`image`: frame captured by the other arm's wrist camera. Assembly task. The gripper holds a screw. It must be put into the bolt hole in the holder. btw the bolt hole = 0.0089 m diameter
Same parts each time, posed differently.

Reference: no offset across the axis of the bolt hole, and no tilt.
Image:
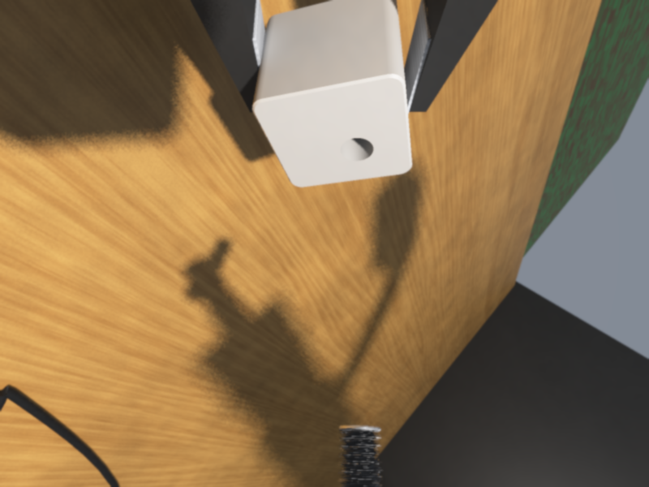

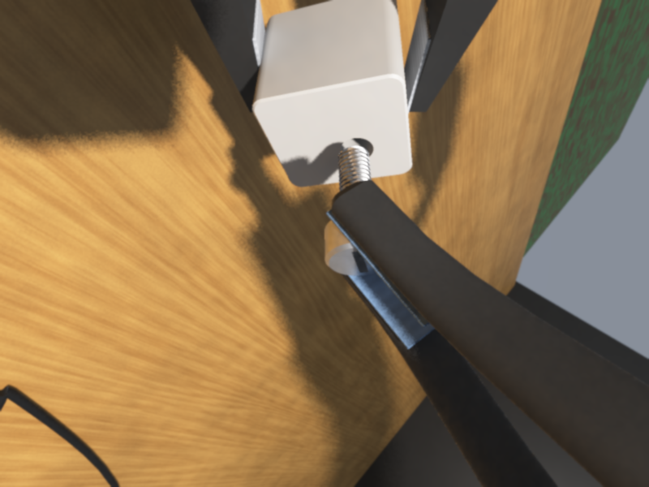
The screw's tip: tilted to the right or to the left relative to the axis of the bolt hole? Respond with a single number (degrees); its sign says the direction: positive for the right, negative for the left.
-3
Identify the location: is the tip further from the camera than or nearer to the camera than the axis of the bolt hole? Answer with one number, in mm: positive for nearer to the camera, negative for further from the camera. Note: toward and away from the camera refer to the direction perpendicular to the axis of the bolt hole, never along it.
4.4
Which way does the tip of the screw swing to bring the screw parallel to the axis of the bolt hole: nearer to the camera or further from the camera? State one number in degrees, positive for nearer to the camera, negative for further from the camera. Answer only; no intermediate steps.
0

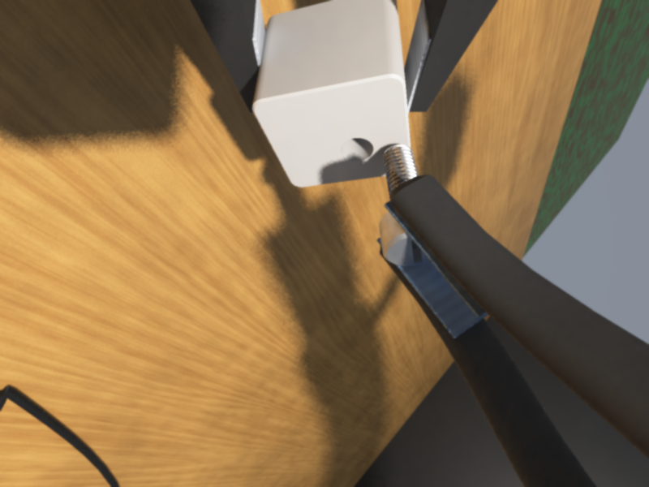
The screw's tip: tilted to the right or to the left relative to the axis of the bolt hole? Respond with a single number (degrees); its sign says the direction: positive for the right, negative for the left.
-5
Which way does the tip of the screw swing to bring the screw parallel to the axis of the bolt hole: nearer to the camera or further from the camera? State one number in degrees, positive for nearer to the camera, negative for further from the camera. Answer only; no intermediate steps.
3

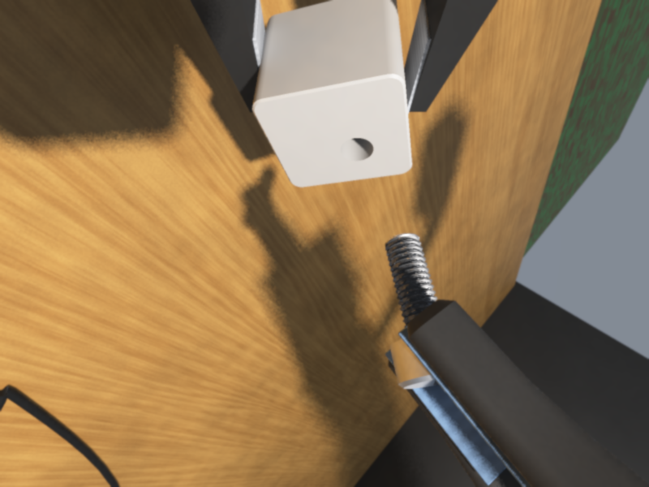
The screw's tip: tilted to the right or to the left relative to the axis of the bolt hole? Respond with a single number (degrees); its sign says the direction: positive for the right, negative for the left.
-10
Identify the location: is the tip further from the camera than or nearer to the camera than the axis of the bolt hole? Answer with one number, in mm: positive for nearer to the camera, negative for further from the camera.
2.2
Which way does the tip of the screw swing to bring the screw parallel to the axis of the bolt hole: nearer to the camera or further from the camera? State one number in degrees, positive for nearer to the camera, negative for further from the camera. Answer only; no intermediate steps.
-3

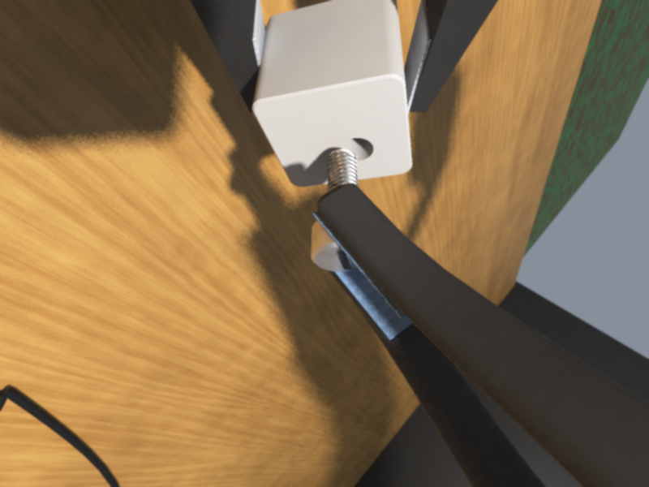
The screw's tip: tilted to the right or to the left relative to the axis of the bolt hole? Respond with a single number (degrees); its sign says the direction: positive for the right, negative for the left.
-1
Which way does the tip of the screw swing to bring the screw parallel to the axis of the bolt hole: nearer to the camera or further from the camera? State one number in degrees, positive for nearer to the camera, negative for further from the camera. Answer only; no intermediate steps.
-1

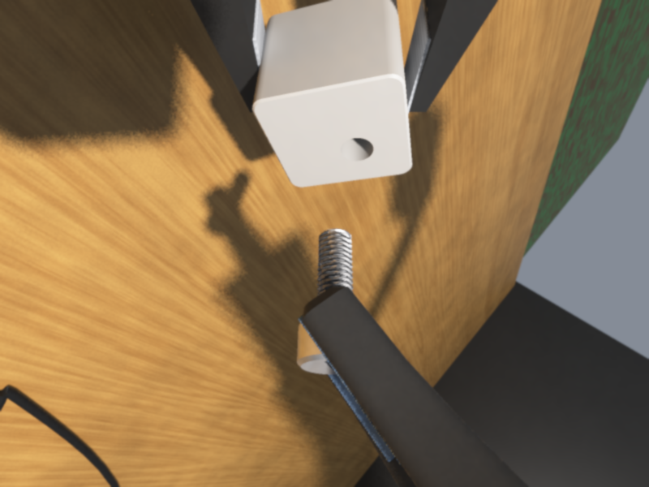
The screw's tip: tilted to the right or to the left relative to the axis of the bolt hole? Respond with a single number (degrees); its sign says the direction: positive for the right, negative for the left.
-1
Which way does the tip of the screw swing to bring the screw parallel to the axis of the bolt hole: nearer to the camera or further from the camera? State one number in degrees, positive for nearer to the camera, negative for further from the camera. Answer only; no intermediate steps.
2
